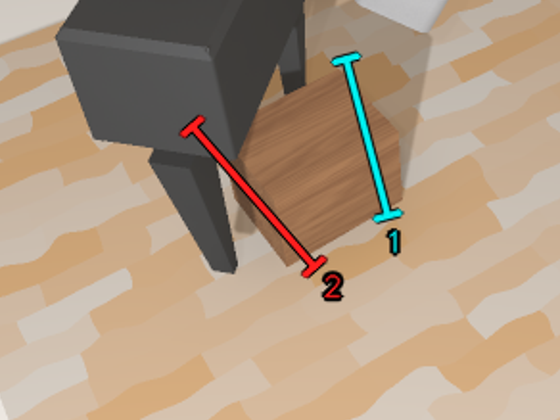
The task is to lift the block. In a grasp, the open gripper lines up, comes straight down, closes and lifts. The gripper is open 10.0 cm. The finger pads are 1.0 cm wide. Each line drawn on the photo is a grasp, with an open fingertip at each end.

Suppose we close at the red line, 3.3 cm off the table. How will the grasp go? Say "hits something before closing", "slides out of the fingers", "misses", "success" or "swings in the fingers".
success
